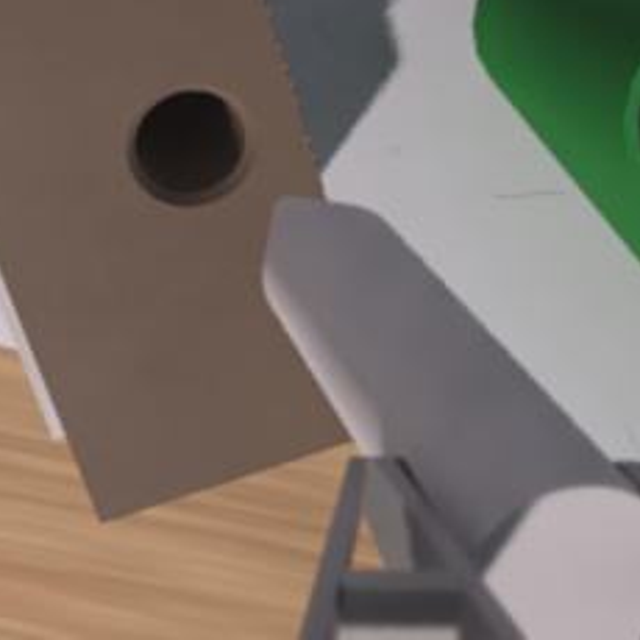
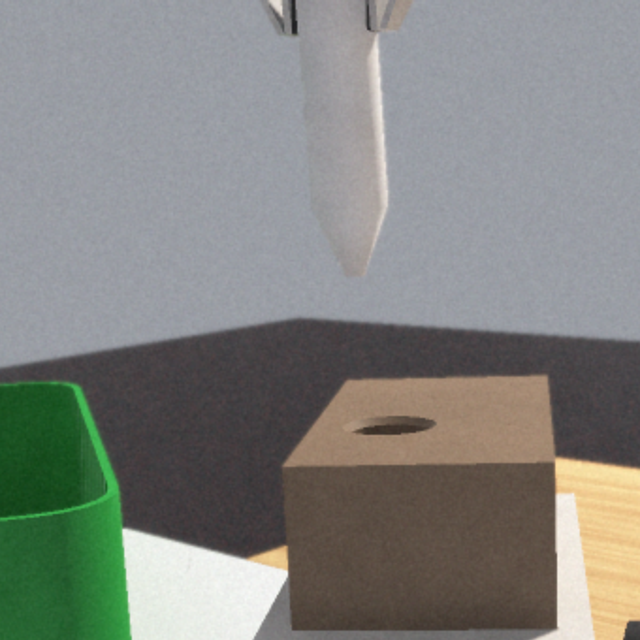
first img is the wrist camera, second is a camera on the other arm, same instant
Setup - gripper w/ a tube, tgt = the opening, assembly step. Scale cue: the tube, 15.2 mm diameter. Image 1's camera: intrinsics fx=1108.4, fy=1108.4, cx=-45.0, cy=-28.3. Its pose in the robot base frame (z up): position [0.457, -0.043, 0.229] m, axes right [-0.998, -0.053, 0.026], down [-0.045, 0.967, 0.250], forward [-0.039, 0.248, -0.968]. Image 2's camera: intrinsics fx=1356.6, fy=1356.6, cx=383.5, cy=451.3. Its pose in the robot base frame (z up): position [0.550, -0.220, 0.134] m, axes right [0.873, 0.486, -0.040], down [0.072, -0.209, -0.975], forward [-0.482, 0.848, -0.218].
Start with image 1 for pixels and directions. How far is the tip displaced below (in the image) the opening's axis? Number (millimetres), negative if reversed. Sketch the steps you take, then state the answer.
Tip at (288, 211), opening at (192, 146)
Gap along the axis ≈ 31.4 mm
Pushed straight in, it lands at (220, 112)
Its miss has a component of 33.5 px up in the image
Scale that way ≈ 6.38 px/mm
Offset = 33.5 / 6.38 = 5.3 mm
Answer: -5.3
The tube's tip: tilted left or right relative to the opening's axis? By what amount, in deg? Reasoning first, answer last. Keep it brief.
Tip at (288, 211)
50 mm back along its center line: (519, 512)
If it were straight, that would be at (500, 518)
The difference has a component of 17.6 px right
At about 13.2 px/mm, that's 17.6 / 13.2 = 1.3 mm
Its back end leans asin(1.3 / 50) = 1° that way, so its tip points left
Answer: left, 1°
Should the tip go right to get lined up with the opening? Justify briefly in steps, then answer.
Tip at (288, 211), opening at (192, 146)
Gap along the axis ≈ 31.4 mm
Pushed straight in, it lands at (220, 112)
Its miss has a component of 25.9 px right
Scale that way ≈ 6.79 px/mm
Offset = 25.9 / 6.79 = 3.8 mm
Answer: no
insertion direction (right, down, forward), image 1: [-0.03, -0.25, 0.97]
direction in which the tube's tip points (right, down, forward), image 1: [-0.05, -0.24, 0.97]
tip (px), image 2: (355, 276)
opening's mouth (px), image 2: (389, 425)
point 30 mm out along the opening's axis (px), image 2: (383, 280)
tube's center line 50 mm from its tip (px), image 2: (336, 15)
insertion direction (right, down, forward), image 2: [0.04, 0.98, 0.22]
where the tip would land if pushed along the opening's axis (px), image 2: (361, 429)
